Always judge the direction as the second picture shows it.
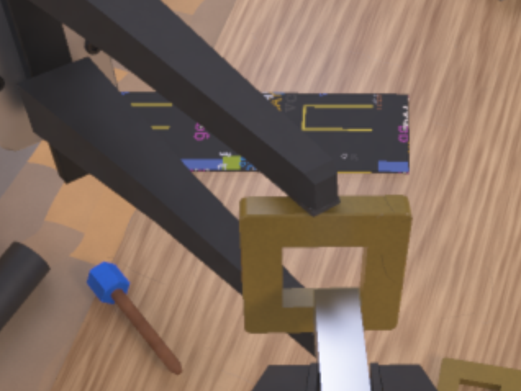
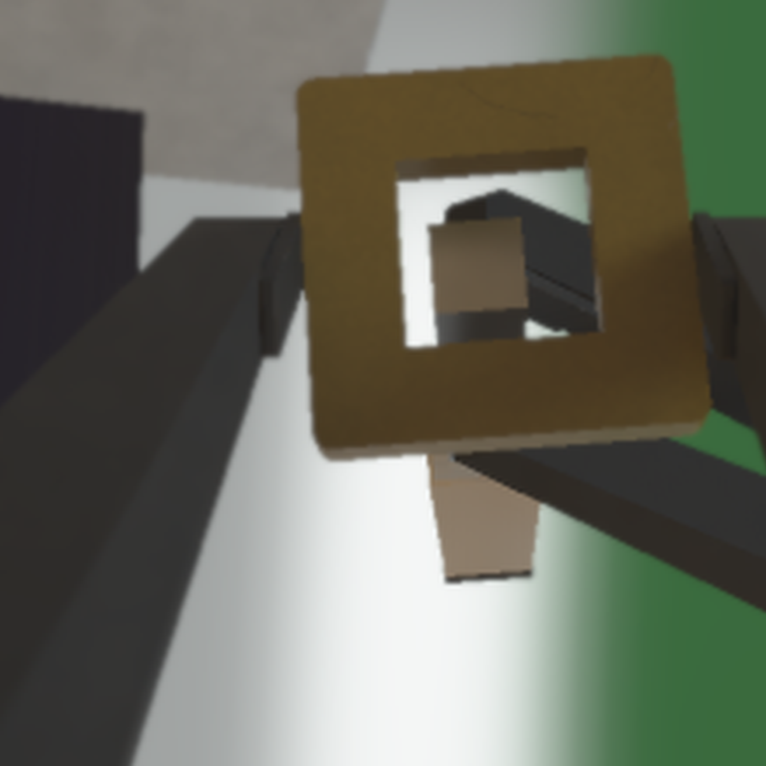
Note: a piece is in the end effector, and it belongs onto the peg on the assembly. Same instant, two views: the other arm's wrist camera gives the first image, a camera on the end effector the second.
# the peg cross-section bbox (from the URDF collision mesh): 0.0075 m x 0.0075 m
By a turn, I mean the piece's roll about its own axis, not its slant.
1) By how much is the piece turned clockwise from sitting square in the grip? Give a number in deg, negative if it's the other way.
-4

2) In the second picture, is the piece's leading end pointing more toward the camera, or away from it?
Away

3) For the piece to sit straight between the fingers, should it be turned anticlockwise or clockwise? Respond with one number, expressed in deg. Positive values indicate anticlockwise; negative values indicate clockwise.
-4
